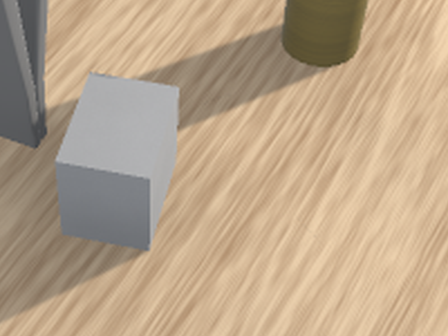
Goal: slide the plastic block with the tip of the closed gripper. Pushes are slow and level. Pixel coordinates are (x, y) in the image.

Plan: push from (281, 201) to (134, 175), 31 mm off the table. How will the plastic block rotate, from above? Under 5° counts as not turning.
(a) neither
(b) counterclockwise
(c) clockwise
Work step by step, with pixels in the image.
In the image, it goes mostly left.
The center of mass is at (119, 161). Projected to the push's height, it's at (119, 134).
The push's line passes below the center of mass.
Pushing left, below the center of mass, turns it clockwise.
Answer: c
